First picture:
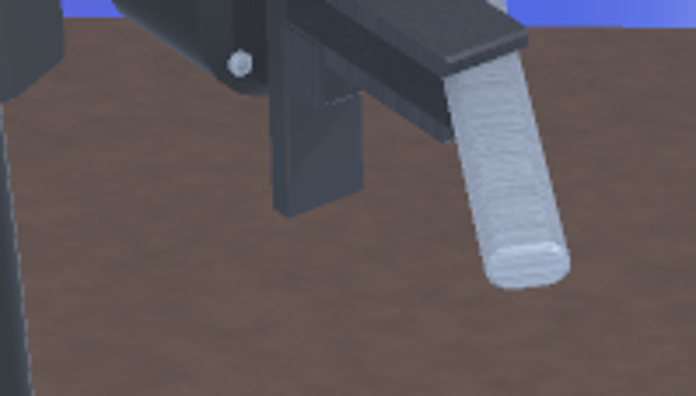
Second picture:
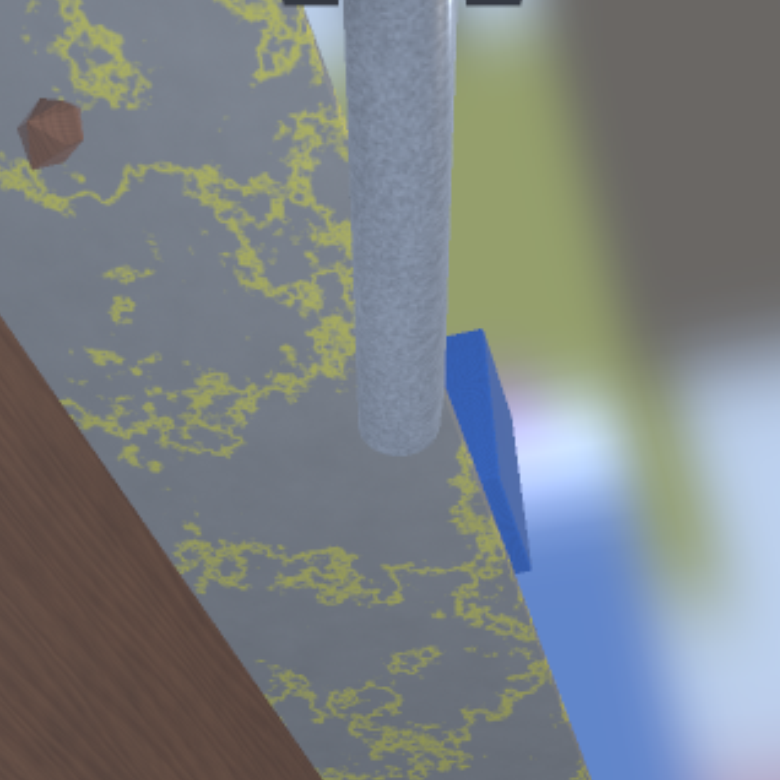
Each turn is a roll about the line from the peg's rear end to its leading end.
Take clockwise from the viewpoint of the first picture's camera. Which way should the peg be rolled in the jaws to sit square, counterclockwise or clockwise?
clockwise
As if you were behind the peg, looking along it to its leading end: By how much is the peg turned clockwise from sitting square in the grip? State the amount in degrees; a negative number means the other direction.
8
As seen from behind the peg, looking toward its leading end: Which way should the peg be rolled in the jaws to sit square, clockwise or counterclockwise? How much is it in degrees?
8° counterclockwise
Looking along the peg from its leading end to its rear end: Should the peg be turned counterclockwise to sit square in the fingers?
no
